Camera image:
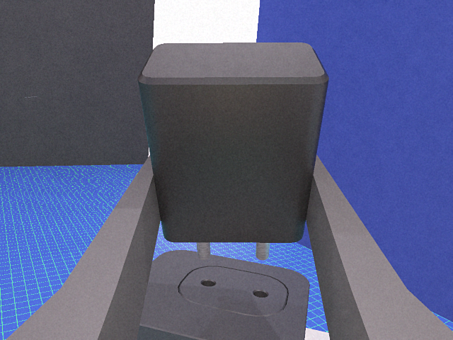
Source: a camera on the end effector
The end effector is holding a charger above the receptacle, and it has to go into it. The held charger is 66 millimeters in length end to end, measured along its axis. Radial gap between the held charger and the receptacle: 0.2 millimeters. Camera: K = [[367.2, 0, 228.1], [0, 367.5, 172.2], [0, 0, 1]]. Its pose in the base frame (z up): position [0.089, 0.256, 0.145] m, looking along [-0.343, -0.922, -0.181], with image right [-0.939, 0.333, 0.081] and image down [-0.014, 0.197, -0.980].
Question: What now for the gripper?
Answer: Swing the charger's top 3° to the right and 27° further from the camera, pivoting on its tip. Turn it 15° clockwise, as seen from its top. Shift the charger 1 mm to the right and 6 mm further from the camera. Then guide it straight in.
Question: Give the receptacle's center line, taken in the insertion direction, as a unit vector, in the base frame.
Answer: [0.00, 0.00, -1.00]
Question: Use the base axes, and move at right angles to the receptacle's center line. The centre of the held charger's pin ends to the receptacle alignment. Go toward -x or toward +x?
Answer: -x
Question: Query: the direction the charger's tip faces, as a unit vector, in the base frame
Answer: [-0.22, -0.39, -0.89]
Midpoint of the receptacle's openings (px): (234, 288)
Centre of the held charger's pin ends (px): (233, 256)
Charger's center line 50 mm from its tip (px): (233, 121)
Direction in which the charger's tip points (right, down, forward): [0.01, 0.80, 0.60]
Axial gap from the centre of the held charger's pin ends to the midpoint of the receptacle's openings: 15 mm
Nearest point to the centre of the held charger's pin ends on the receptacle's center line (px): (237, 248)
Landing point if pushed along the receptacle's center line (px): (229, 297)
